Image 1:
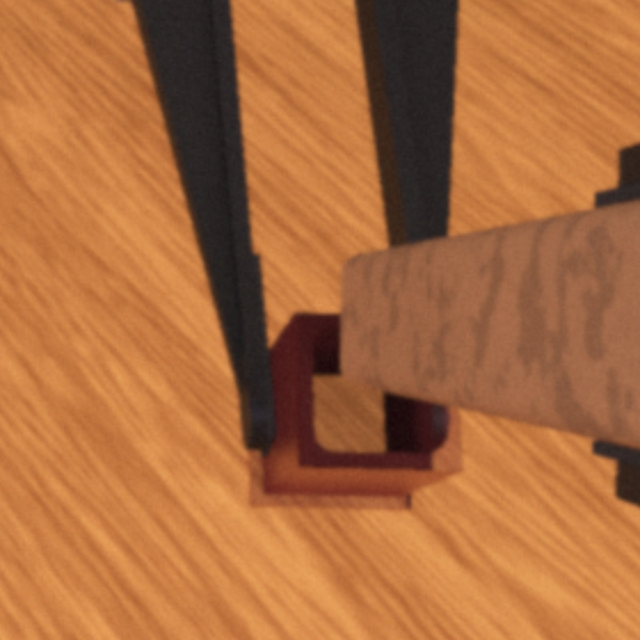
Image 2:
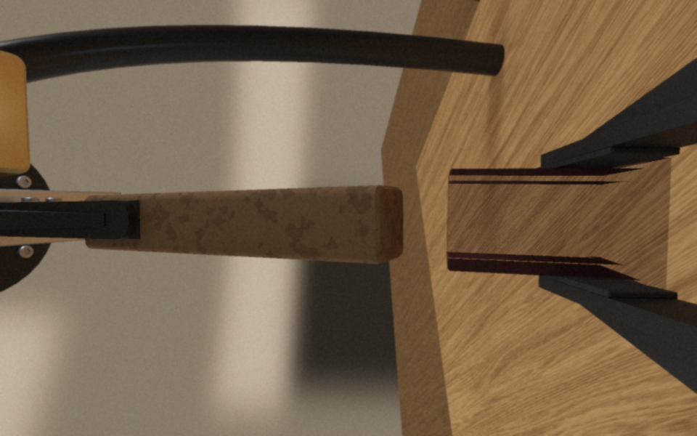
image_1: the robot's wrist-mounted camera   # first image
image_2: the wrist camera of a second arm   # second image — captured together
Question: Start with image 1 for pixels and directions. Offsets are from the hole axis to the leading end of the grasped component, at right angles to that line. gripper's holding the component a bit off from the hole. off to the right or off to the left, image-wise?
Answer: to the right
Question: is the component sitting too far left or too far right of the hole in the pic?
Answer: too far right
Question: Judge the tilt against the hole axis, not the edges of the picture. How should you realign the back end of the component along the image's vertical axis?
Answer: Tilt it up
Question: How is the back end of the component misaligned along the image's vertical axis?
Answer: Tilted down
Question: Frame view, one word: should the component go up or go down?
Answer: down
